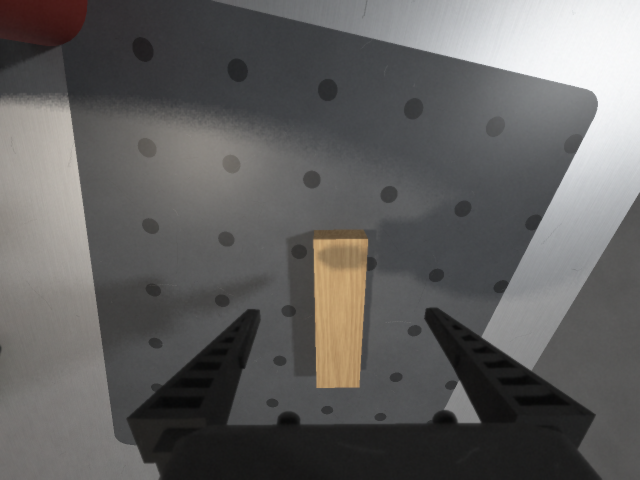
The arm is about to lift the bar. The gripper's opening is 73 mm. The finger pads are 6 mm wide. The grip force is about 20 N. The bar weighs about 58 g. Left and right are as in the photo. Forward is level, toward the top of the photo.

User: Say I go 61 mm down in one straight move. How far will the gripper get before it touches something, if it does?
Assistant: All the way
